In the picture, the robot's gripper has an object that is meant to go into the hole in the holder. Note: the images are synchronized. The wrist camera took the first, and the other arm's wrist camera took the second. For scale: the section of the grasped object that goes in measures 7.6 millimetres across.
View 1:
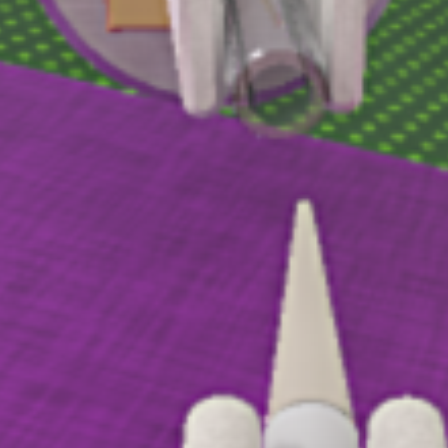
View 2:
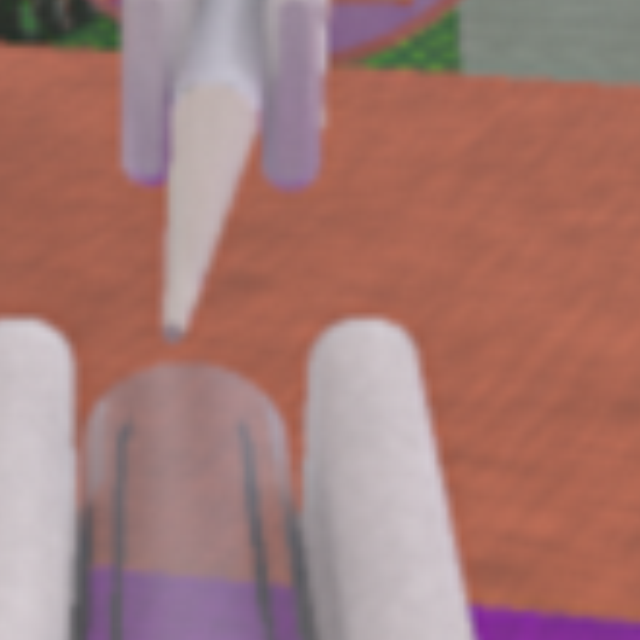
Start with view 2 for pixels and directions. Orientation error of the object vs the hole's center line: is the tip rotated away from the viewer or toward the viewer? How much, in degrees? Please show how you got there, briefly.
Tip at (173, 332)
50 mm back along its center line: (218, 99)
If it were straight, that would be at (165, 122)
The difference has a component of 22.0 px toward the viewer
At about 10.18 px/mm, that's 22.0 / 10.18 = 2.2 mm
Its back end leans asin(2.2 / 50) = 3° that way, so its tip points away from the viewer
=> 3 degrees away
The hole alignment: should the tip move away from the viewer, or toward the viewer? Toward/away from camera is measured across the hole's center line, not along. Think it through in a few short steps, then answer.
View 2: tip at (173, 332), hole at (184, 454)
View 1: tip at (304, 207), hole at (280, 95)
Let g be the gap along the axis, d the offset away from view 2's camera, and s the offset to the right in view 2
s ≈ -0.4 mm
In view 2 it looks 8.7 mm out along the axis: 0.45 g - 0.89 d = 8.7
In view 1 it looks 12.4 mm out along the axis: 0.42 g + 0.87 d - 0.24 s = 12.4
Solving: g = 24.2 mm, d = 2.5 mm
=> Toward
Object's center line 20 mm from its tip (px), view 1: (306, 297)
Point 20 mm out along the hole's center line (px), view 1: (298, 170)
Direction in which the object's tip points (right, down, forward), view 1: [0.00, -0.53, 0.85]
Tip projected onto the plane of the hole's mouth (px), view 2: (179, 490)
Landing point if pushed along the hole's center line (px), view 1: (282, 113)
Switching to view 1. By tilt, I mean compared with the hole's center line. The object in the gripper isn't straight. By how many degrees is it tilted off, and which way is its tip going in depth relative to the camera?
4°, tip away from the camera
